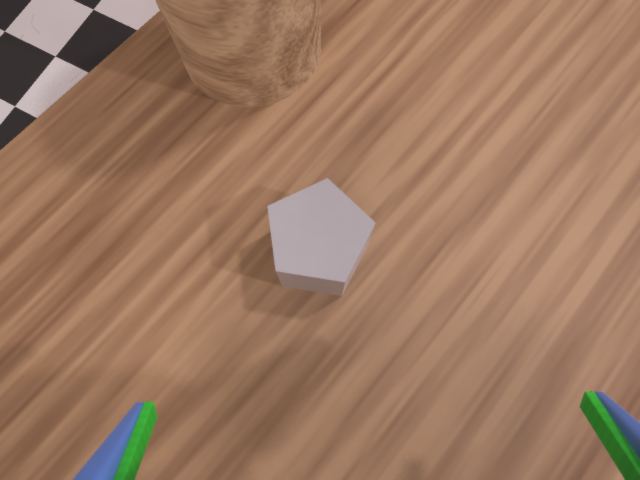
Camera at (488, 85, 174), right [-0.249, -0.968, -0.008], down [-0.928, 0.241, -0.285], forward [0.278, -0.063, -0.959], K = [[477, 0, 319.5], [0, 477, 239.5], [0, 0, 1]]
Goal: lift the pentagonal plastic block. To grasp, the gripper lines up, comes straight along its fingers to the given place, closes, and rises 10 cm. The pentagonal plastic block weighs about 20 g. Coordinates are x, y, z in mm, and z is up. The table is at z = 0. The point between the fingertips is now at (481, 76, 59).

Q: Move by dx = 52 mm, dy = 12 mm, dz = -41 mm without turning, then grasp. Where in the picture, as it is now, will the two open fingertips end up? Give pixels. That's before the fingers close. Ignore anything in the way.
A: (139, 253) and (424, 246)

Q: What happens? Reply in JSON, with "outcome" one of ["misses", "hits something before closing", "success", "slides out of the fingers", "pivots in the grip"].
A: {"outcome": "success"}

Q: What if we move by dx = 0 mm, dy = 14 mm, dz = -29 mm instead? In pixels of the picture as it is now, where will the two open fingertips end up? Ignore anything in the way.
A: (142, 415) and (482, 407)

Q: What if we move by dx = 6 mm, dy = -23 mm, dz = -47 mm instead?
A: (271, 363) and (565, 356)
